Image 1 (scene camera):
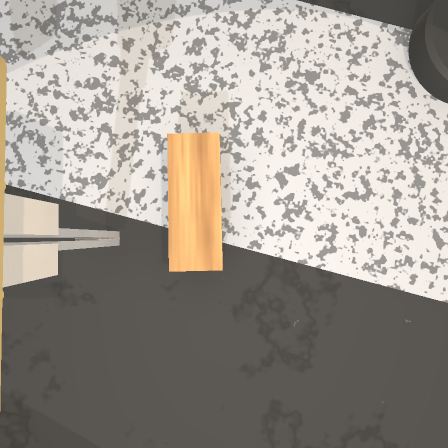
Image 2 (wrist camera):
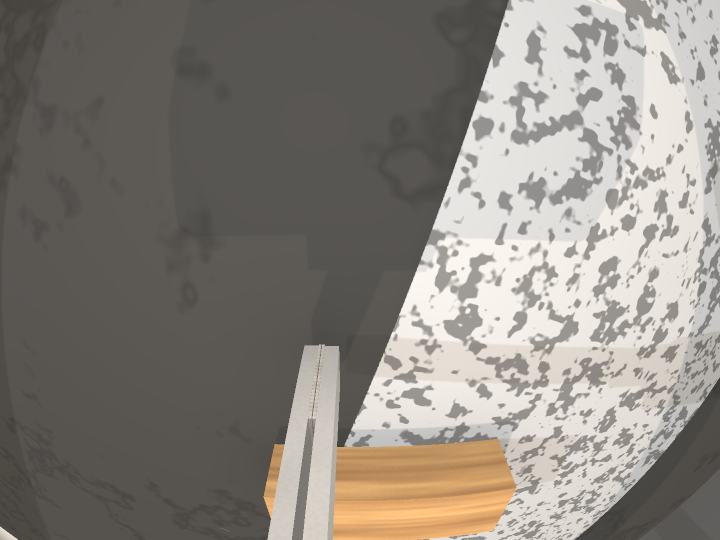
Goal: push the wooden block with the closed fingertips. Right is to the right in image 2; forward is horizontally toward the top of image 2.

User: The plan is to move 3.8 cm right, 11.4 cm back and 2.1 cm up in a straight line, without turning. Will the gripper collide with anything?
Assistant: Yes
